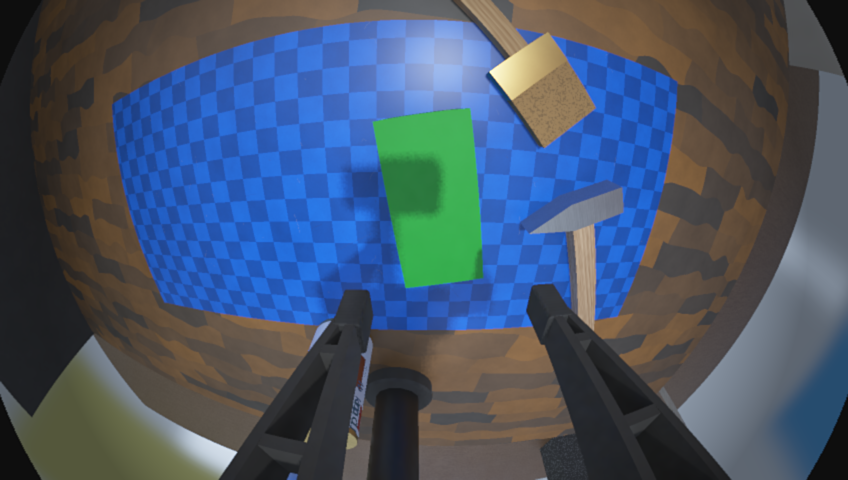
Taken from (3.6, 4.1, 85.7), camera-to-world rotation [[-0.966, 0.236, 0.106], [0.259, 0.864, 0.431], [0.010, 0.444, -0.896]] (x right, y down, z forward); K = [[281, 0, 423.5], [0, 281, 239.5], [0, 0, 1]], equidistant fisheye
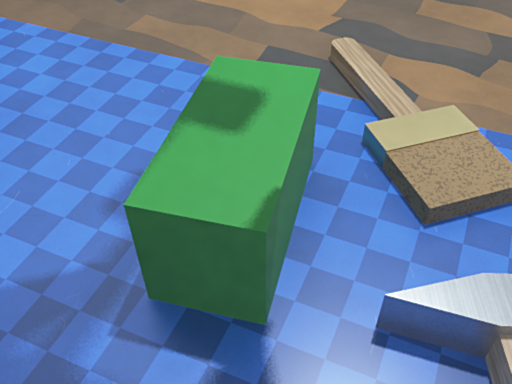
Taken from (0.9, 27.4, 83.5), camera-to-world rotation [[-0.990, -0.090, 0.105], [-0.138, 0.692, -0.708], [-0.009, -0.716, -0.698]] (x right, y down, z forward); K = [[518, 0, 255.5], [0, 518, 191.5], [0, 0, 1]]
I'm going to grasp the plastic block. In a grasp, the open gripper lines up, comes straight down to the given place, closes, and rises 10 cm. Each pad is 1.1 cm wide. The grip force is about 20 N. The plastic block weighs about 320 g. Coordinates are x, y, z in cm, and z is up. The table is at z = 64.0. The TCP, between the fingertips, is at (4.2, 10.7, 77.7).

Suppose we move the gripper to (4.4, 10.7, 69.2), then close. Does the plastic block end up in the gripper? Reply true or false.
true

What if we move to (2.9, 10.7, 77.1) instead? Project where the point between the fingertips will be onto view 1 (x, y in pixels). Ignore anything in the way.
(483, 286)

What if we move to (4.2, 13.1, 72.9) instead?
(452, 280)
